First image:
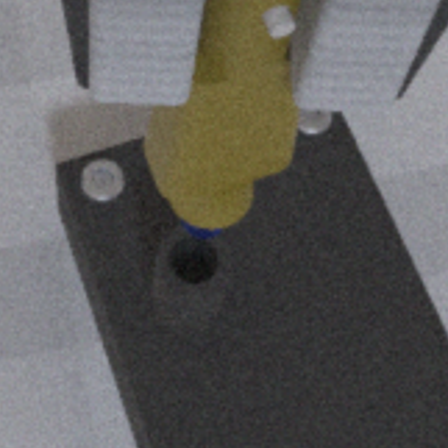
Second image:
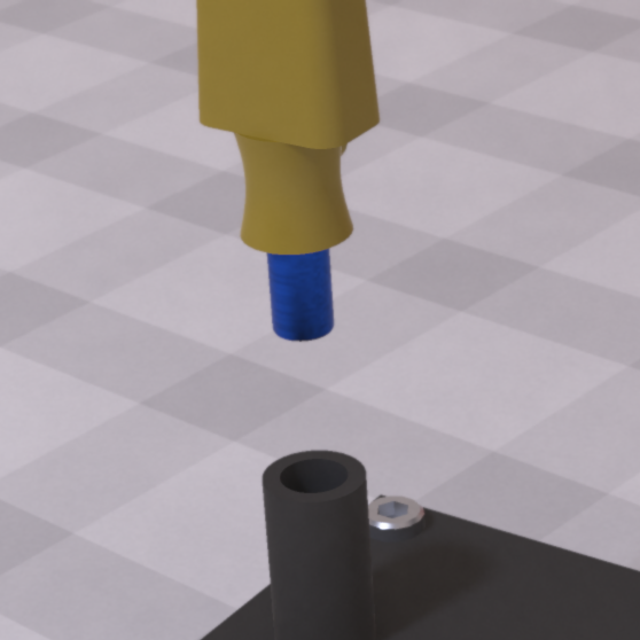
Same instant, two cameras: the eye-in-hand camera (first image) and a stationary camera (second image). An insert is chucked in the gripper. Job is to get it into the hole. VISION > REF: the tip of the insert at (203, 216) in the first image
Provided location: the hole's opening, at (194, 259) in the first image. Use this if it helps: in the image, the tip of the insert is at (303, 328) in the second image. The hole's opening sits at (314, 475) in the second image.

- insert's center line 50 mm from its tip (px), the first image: (247, 11)
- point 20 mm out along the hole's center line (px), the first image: (206, 202)
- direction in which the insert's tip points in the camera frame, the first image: [-0.02, 0.56, 0.83]
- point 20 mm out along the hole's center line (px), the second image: (300, 279)
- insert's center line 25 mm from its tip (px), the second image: (284, 64)
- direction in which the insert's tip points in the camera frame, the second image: [0.08, 0.89, 0.45]
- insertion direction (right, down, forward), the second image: [0.08, 0.89, 0.45]
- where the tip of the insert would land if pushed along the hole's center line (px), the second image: (314, 475)
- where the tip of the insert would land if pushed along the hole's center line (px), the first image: (194, 259)
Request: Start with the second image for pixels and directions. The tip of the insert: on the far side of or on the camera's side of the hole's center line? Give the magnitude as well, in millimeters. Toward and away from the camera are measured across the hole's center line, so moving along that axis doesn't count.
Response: 0.0 mm
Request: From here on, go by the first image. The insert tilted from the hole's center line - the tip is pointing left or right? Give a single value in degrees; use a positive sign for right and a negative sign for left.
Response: 0
